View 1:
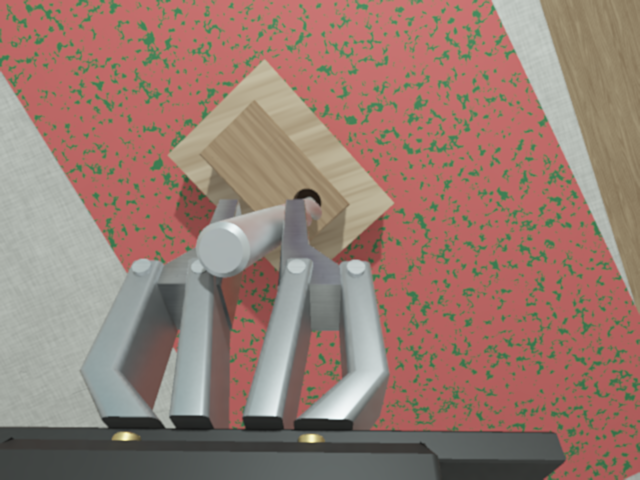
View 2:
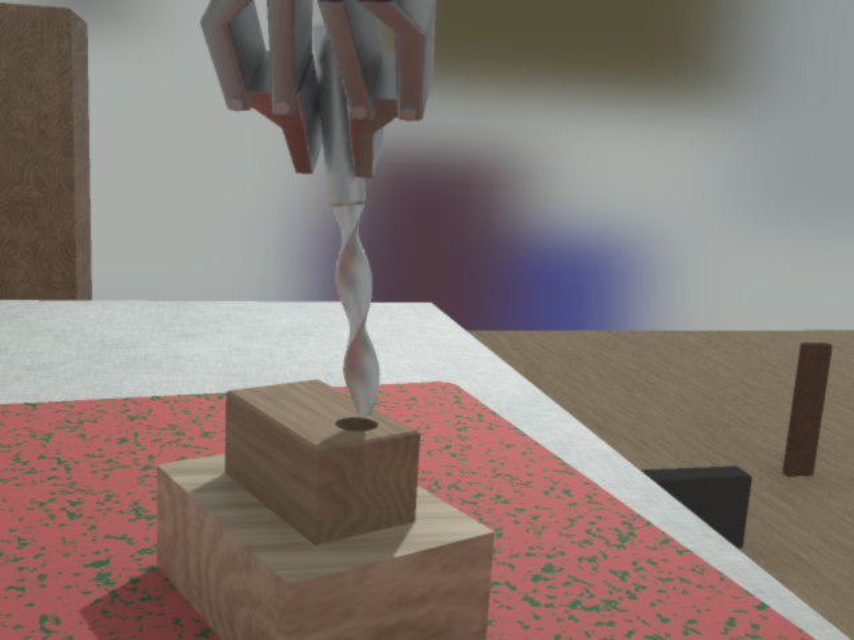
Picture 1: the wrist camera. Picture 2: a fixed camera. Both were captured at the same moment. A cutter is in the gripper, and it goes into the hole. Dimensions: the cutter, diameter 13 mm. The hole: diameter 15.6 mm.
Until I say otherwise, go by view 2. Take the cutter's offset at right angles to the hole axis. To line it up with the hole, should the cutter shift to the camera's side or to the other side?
the other side

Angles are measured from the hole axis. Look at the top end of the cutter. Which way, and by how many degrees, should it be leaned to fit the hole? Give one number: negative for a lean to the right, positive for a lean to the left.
-7°

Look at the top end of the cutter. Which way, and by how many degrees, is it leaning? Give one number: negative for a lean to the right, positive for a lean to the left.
+7°

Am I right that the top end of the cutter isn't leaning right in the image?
Yes

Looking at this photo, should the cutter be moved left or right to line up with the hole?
It should be moved left.

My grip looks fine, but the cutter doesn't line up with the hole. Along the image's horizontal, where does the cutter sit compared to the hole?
To the right of it.
